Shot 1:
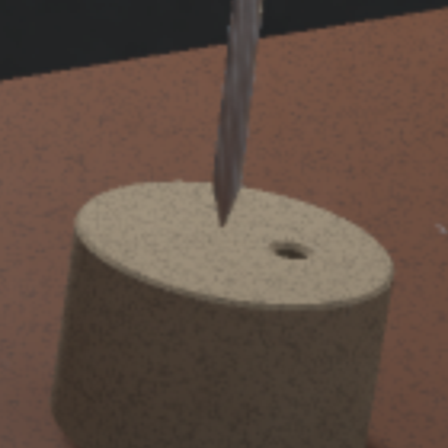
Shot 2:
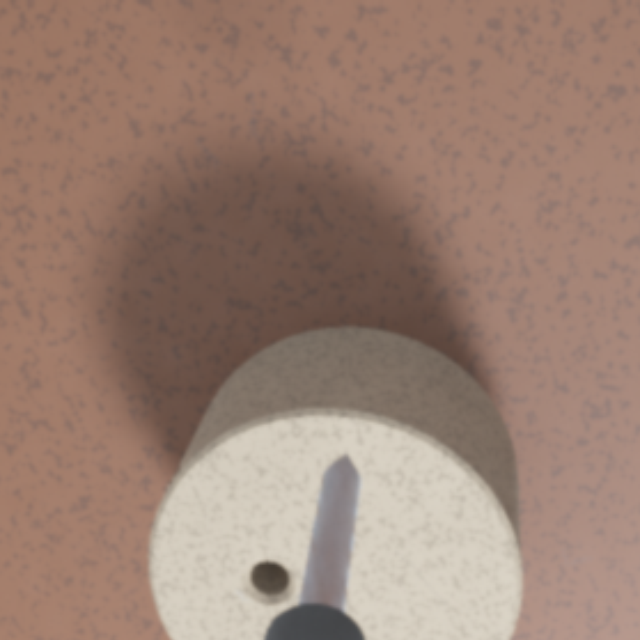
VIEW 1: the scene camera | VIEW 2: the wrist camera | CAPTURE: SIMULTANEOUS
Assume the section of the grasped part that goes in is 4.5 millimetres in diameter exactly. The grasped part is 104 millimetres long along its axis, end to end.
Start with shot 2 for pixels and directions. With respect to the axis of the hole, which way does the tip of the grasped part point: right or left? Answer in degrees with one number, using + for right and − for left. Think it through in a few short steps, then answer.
Tip at [345, 455]
30 mm back along its center line: [325, 583]
If it were straight, that would be at [314, 581]
The difference has a component of 10.6 px right
At about 10.2 px/mm, that's 10.6 / 10.2 = 1.0 mm
Its rear end leans asin(1.0 / 30) = 2° that way, so its tip points left
Answer: -2
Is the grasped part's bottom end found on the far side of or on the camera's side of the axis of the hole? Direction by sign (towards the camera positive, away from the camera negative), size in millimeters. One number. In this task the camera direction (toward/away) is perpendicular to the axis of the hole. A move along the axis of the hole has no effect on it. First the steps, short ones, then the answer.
Shot 2: tip at [345, 455], hole at [268, 581]
Shot 1: tip at [221, 226], hole at [291, 250]
Let g be the gap along the axis, d the offset away from shot 2's camera, and s the offset to the right in shot 2
s ≈ 5.0 mm
In shot 2 it looks -17.0 mm out along the axis: 0.52 g + 0.85 d - 0.02 s = -17.0
In shot 1 it looks 1.6 mm out along the axis: 0.93 g + 0.35 d + 0.08 s = 1.6
Solving: g = 11.4 mm, d = -26.9 mm
Answer: 26.9
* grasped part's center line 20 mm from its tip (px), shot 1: [236, 102]
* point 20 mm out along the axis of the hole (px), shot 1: [310, 133]
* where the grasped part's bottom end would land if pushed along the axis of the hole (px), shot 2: [354, 418]
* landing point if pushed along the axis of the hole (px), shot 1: [211, 295]
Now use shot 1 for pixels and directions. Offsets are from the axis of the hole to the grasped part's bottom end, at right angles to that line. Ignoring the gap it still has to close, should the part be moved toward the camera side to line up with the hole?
No
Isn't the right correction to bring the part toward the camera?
No
